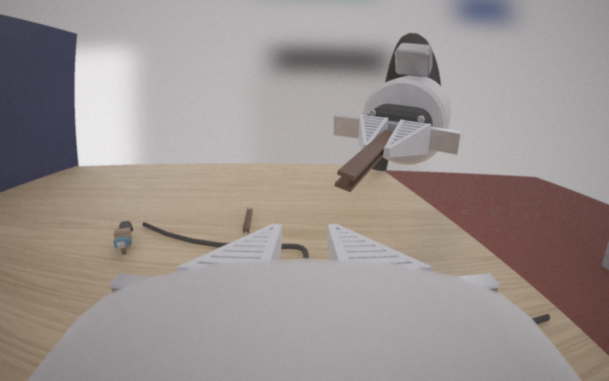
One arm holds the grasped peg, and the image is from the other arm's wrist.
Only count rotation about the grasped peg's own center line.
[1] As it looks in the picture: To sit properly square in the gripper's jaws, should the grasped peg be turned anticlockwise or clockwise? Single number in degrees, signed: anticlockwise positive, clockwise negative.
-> 11
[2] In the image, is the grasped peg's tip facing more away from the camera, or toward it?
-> toward
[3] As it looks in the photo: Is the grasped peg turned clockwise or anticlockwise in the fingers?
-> clockwise
